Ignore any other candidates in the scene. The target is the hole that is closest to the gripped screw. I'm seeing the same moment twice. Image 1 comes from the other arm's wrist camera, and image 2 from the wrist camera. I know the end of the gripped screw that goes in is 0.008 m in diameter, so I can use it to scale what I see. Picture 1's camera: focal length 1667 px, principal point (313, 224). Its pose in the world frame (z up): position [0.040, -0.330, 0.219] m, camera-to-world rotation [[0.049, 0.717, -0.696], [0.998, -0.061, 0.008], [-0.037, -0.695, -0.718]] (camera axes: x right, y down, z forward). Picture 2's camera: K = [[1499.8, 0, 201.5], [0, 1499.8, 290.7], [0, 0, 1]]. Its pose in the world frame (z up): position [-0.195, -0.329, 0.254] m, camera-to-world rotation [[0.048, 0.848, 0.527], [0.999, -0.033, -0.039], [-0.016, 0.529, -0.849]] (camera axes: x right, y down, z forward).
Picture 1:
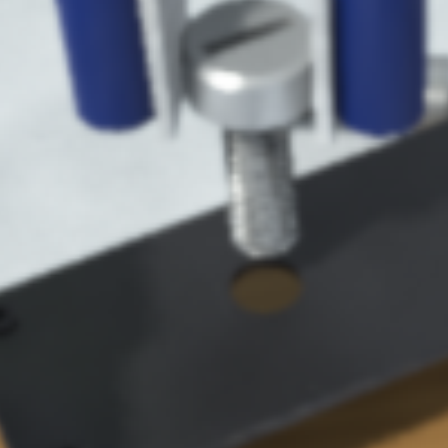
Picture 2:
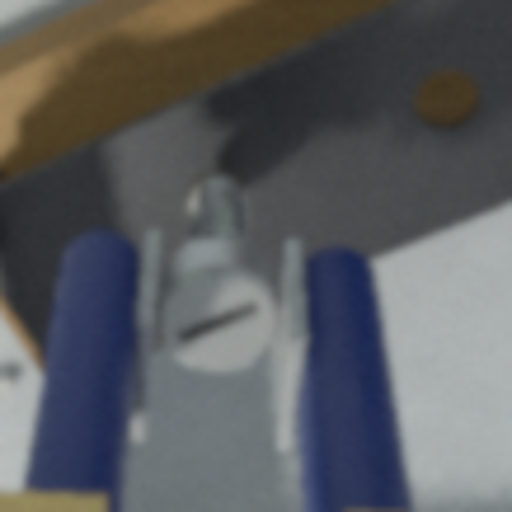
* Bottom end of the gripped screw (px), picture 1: (264, 233)
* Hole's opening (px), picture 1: (266, 285)
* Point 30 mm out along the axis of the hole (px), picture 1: (250, 99)
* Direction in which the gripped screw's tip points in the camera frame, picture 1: [0.04, 0.69, 0.72]
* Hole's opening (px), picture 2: (218, 200)
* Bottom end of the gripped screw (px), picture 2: (219, 199)
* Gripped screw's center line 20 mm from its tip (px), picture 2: (218, 276)
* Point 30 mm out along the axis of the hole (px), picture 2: (217, 316)
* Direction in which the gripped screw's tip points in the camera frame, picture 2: [0.02, -0.53, 0.85]
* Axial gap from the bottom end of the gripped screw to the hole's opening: 5.8 mm
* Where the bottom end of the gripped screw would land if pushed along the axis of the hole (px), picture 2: (219, 180)
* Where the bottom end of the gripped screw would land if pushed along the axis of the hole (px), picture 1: (267, 265)
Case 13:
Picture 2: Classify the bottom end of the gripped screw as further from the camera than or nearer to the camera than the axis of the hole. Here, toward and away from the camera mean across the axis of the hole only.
Nearer
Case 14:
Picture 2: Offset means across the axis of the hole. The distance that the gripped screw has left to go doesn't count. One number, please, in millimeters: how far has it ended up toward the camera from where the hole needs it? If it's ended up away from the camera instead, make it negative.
+3.2 mm
